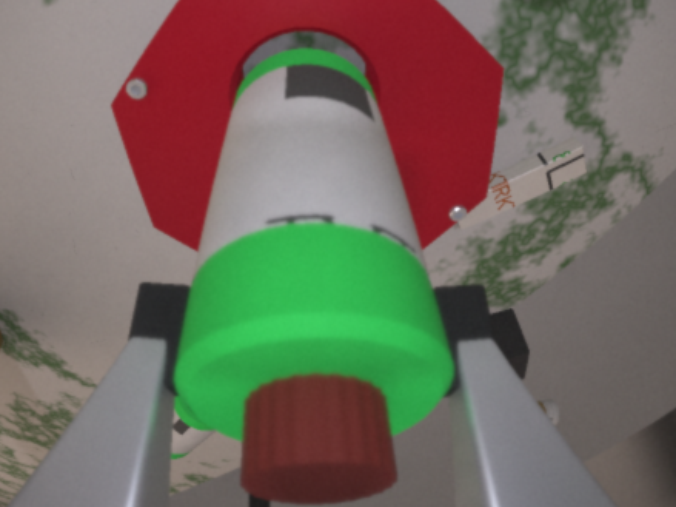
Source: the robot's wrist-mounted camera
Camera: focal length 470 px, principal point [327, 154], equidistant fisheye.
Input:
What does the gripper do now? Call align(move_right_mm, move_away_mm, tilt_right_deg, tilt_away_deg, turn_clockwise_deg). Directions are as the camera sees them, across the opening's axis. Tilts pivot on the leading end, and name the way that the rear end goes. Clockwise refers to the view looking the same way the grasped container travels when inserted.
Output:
align(0.0, -0.4, 0, 0, 0)
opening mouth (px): [304, 99]
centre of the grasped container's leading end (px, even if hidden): [305, 112]
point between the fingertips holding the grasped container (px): [311, 297]
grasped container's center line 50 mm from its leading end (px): [308, 234]
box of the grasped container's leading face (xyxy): [242, 53, 368, 164]
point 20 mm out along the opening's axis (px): [305, 134]
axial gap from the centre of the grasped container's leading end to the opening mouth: 7 mm
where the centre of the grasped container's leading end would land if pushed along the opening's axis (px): [304, 100]
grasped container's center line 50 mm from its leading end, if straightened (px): [308, 235]
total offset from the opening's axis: 0 mm
